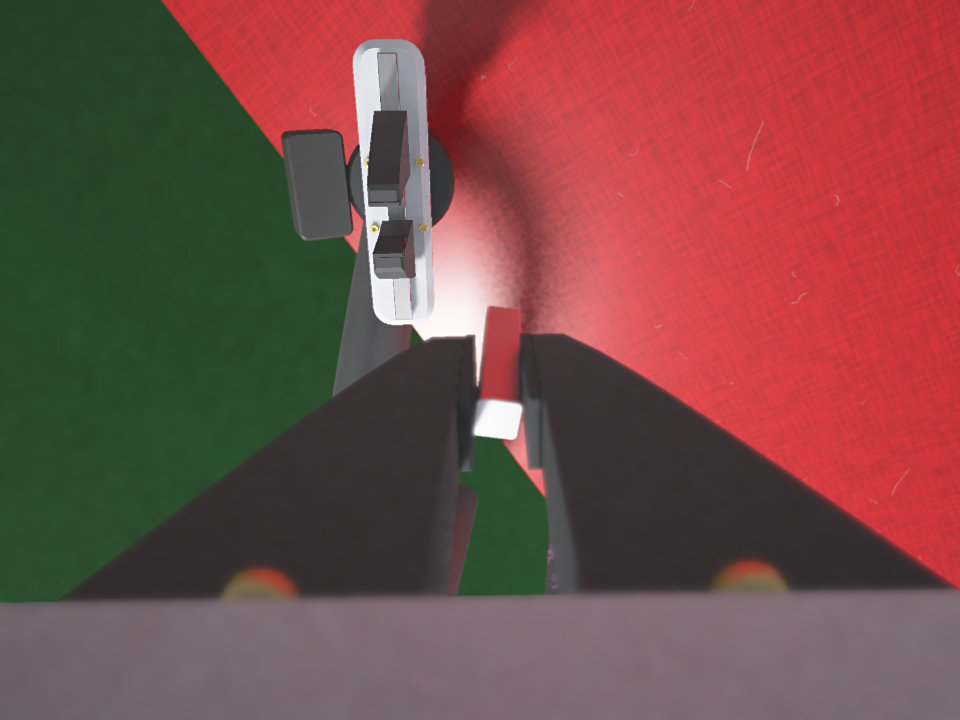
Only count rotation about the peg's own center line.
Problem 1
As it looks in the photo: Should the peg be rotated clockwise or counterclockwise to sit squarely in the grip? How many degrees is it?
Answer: counterclockwise, 9°
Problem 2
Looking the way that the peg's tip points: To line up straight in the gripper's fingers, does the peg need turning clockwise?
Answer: no
